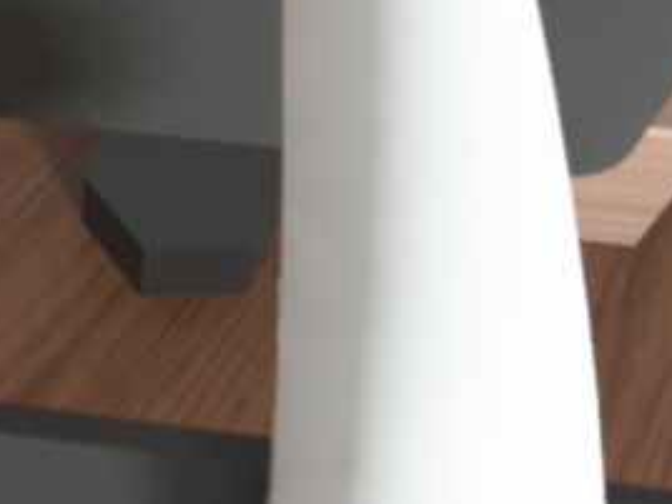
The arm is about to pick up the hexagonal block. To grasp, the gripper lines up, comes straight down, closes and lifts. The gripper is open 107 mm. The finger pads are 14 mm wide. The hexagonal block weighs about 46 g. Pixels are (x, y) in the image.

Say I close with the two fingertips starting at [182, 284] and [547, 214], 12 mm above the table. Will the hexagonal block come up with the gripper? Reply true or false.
false
